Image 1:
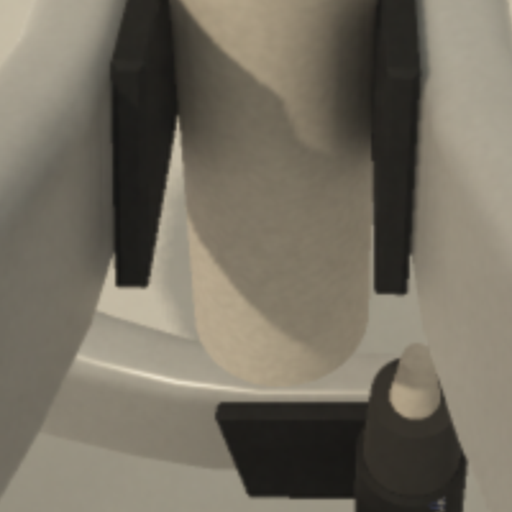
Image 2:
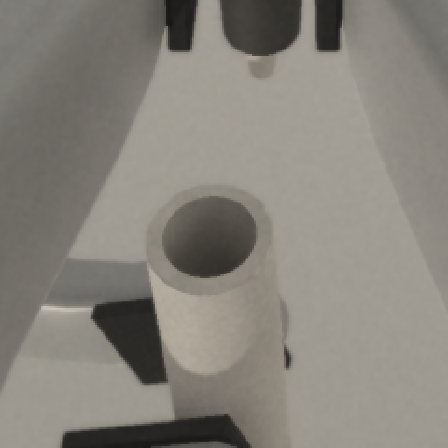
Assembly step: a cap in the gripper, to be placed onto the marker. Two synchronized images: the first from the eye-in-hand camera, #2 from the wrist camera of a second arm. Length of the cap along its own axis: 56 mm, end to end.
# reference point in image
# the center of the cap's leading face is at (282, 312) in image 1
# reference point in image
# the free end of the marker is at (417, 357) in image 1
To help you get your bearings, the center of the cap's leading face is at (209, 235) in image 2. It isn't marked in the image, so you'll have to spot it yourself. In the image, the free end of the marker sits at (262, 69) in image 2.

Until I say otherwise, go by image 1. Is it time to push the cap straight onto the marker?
Not yet. Swing the cap's rear end 3 degrees nearer to the camera, pivoting on its leading end. Move the cap 12.0 mm to the right and 4.7 mm further from the camera. Then push it straight on.
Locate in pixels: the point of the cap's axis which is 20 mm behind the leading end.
(278, 157)
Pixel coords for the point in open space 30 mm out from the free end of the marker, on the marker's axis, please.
(429, 155)
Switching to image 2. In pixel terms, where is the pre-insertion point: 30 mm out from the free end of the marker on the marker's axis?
(264, 233)
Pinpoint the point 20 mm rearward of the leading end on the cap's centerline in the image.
(222, 338)
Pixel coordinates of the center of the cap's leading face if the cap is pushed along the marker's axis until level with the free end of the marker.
(205, 151)
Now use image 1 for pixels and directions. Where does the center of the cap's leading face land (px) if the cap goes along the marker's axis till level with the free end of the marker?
(285, 402)
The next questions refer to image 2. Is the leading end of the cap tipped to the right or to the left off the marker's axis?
left
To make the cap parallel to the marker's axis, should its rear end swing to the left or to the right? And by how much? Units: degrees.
3 degrees left
